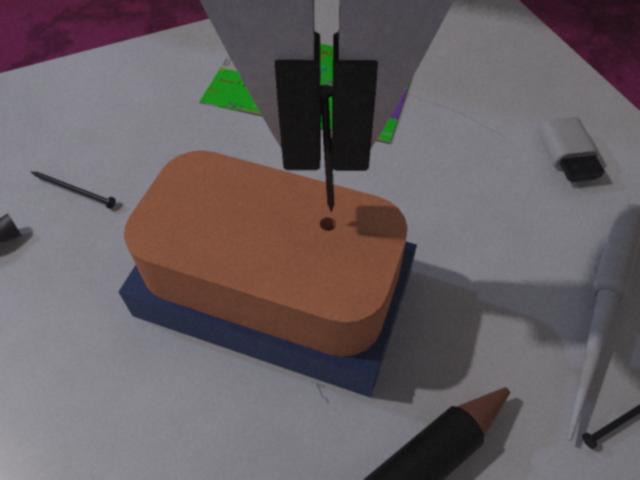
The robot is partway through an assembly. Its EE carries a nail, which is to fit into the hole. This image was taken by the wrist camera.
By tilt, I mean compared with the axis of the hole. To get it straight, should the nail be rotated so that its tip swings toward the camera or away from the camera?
Away from the camera

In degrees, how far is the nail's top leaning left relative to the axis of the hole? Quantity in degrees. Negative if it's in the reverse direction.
3

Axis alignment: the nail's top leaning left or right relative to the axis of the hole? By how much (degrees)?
3° left

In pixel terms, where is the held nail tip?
(331, 212)

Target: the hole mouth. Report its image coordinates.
(328, 223)

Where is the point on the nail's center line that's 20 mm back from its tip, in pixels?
(328, 155)

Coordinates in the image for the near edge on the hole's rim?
(328, 230)

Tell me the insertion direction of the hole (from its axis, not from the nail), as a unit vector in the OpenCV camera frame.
[0.01, 0.57, 0.82]

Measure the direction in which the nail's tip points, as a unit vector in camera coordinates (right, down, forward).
[0.06, 0.71, 0.71]

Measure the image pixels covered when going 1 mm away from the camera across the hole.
2.8

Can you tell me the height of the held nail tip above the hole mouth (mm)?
5.6

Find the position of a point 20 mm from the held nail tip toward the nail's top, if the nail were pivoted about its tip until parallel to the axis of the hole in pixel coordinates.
(332, 164)

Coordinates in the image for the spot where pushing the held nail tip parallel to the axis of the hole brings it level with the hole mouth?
(331, 223)

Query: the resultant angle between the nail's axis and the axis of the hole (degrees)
11
